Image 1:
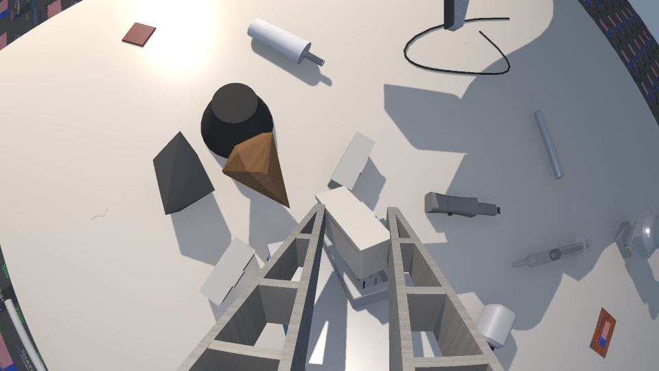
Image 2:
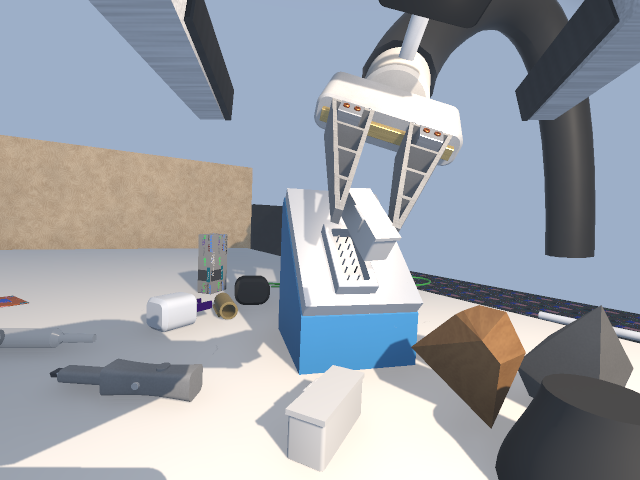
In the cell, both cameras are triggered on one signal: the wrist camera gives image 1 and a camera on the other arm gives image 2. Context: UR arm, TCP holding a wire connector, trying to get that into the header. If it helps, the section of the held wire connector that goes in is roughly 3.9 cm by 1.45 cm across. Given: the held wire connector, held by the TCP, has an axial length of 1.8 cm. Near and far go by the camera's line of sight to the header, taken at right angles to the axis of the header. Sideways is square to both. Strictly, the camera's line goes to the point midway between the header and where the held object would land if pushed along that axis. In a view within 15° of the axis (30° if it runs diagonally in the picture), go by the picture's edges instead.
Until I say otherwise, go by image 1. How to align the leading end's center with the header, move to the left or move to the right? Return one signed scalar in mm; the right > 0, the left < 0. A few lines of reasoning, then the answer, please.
Leading end at (351, 245), header at (358, 256)
Gap along the axis ≈ 11.5 mm
Pushed straight in, it lands at (351, 263)
Its miss has a component of 6.6 px to the left
Scale that way ≈ 2.1 px/mm
Offset = 6.6 / 2.1 = 3.1 mm
Final answer: 3.1
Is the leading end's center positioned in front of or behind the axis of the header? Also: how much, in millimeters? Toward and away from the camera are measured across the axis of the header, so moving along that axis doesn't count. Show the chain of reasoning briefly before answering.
Image 1: leading end at (351, 245), header at (358, 256)
Image 2: leading end at (361, 235), header at (349, 252)
Let g be the gap along the axis, d the offset away from image 1's camera, and s the offset to the right in image 1
s ≈ -3.2 mm
In image 1 it looks 4.7 mm out along the axis: 0.72 g + 0.7 d + 0.01 s = 4.7
In image 2 it looks 12.0 mm out along the axis: 0.71 g - 0.7 d - 0.08 s = 12.0
Solving: g = 11.5 mm, d = -5.1 mm
Final answer: 5.1 mm in front
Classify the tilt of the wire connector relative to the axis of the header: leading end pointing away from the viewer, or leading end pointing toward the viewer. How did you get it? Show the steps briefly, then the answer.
If it were straight, the wire connector would be seen about 48° from end-on
It's seen about 46° from end-on
Its rear end leans 48 - 46 = 2° toward the viewer, so its leading end points away from the viewer
Final answer: Away
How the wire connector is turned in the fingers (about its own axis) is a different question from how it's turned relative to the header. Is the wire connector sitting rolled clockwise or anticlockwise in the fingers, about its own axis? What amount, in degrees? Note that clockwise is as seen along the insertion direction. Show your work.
Across its leading end, its midline runs from (337, 251) to (365, 240)
Square in the fingers, that would run from (335, 245) to (367, 245)
So it's rolled about 31° anticlockwise
Final answer: 31° anticlockwise
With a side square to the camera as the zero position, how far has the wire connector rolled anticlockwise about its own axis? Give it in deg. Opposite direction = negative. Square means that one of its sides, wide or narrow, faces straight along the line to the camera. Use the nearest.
29
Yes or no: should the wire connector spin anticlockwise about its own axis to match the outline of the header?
No
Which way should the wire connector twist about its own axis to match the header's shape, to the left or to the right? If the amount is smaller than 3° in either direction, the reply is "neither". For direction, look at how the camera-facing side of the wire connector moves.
Left
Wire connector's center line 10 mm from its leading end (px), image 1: (351, 228)
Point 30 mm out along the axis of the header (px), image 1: (360, 205)
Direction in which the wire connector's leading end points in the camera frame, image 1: [0.05, 0.83, 0.56]
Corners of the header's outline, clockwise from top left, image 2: (330, 228), (353, 229), (370, 280), (344, 280)
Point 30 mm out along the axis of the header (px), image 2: (365, 214)
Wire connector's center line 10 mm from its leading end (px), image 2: (367, 222)
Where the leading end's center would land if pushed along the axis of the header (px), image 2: (356, 248)
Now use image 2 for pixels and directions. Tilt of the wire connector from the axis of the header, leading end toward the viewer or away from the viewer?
Toward
